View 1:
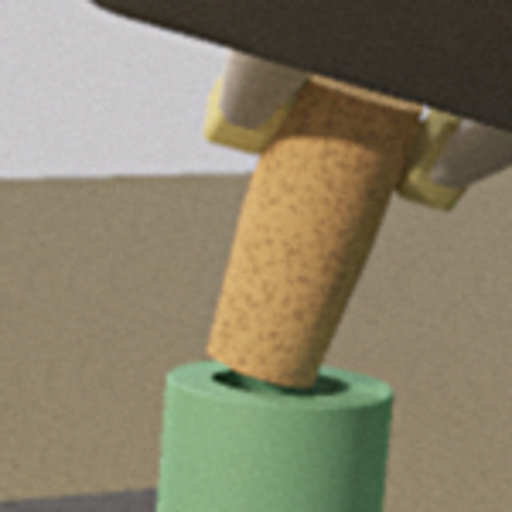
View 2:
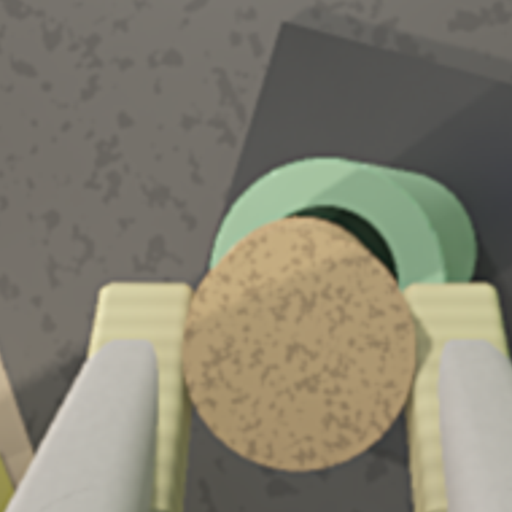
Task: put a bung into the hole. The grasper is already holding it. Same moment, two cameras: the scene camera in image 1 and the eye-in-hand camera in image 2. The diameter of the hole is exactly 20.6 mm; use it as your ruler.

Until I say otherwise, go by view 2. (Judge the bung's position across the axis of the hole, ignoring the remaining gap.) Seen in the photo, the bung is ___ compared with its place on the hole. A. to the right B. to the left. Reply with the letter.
B

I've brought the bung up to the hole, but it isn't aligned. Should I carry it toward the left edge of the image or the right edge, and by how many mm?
The right edge, 3.1 mm

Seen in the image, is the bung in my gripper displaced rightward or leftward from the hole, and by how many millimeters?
Leftward, 3.1 mm

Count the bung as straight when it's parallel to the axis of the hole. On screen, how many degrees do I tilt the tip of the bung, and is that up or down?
3°, down

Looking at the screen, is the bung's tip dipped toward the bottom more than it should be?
No

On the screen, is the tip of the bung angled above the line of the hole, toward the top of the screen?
Yes

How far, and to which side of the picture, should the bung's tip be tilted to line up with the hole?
14° to the right

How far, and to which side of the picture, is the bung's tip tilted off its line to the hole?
14° to the left

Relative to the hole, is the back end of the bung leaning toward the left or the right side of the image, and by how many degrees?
Toward the right side, 14 degrees
